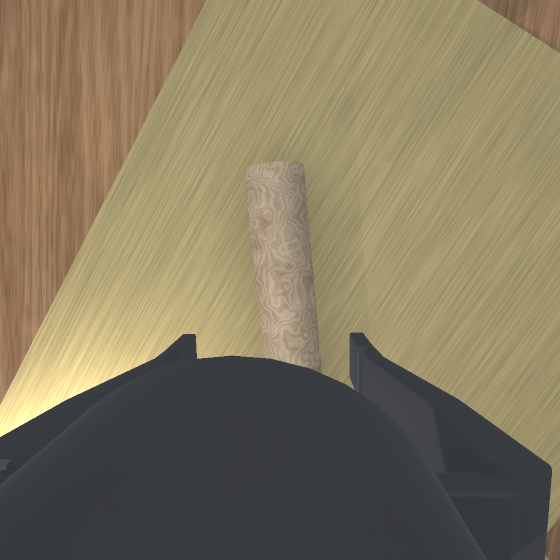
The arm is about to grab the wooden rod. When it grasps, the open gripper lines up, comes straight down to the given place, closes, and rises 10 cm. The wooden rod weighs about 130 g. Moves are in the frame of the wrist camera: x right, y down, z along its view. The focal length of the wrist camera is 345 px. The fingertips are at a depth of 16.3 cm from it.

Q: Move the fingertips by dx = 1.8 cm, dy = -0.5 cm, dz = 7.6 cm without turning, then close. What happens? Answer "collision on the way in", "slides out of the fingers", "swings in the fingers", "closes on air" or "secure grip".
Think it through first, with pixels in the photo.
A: Open fingertips: (248, 324) and (352, 323)
Their height above the table: 1.7 cm
Way in: clear.
The fingers overlap it by 2.2 cm from their tips.
Width at the pads: 4.0 cm
Once gripped, the pads press on it about 5° from head-on.
Weight: about 130 g
Center of mass: (287, 302), 1.6 cm horizontally from the middle of where it's gripped
The pads can hold that.
Answer: secure grip

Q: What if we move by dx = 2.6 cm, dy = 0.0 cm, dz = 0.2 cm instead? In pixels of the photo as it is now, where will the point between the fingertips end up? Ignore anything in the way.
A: (327, 355)

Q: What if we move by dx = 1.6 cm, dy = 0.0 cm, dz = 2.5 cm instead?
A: (302, 345)

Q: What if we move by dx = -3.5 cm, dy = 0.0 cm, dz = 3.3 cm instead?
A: (212, 343)

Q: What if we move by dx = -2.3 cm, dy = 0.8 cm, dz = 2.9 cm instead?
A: (232, 357)
